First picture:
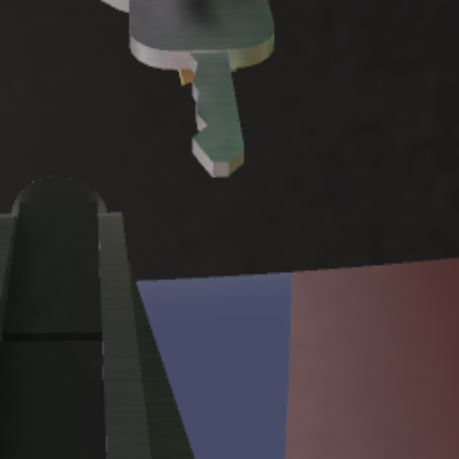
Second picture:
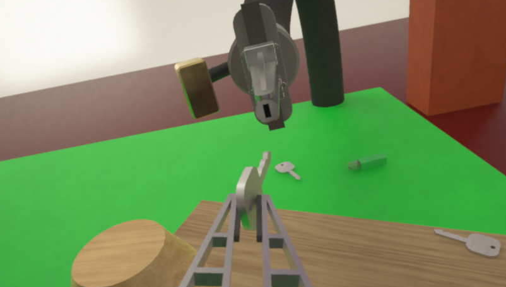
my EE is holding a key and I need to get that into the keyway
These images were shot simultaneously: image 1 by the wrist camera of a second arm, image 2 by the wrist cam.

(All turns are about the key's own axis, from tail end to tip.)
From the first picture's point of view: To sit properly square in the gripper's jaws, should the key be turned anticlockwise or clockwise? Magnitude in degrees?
14° anticlockwise

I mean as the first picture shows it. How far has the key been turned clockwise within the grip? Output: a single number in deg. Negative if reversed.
14
